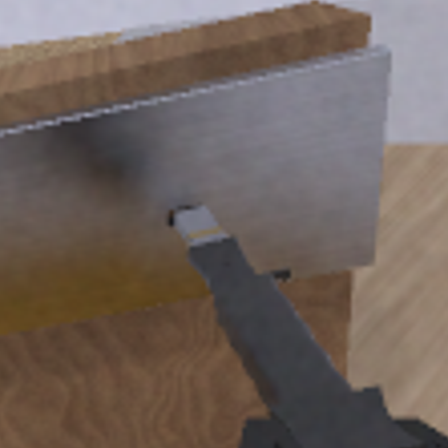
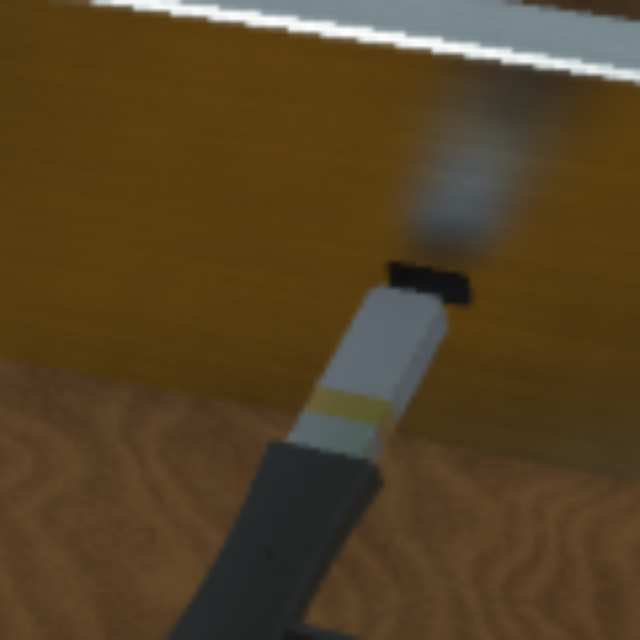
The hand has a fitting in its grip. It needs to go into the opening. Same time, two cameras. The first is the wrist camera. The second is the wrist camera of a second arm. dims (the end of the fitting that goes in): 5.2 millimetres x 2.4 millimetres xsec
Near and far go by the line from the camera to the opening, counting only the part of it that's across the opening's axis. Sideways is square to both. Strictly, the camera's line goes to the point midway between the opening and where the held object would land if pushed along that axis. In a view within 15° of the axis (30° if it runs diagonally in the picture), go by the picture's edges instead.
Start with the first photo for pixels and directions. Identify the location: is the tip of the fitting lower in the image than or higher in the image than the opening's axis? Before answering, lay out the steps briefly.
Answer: Tip at [189, 214], opening at [184, 216]
Gap along the axis ≈ 2.9 mm
Pushed straight in, it lands at [184, 209]
Its miss has a component of 6.5 px up in the image
Scale that way ≈ 5.69 px/mm
Offset = 6.5 / 5.69 = 1.1 mm
Final answer: higher

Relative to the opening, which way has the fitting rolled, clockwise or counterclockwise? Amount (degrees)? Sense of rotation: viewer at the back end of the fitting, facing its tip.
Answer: counterclockwise, 4°

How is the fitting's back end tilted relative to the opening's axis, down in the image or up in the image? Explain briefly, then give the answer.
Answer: Tip at [189, 214]
50 mm back along its center line: [289, 370]
If it were straight, that would be at [316, 340]
The difference has a component of 31.6 px down in the image
At about 7.34 px/mm, that's 31.6 / 7.34 = 4.3 mm
Its back end leans asin(4.3 / 50) = 5° that way, so its tip points up in the image
Final answer: down

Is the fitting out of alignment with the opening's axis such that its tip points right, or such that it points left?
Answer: right

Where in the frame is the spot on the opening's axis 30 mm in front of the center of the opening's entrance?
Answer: [248, 280]

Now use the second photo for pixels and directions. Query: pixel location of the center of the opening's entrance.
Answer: [429, 284]

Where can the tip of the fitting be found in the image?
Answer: [412, 301]

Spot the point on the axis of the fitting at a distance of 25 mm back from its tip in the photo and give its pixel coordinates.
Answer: [250, 605]

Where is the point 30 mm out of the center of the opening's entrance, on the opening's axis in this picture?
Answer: [258, 631]

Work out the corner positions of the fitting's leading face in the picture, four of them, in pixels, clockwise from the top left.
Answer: [379, 285], [440, 296], [446, 317], [385, 306]

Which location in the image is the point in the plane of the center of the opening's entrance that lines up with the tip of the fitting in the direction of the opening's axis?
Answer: [428, 271]
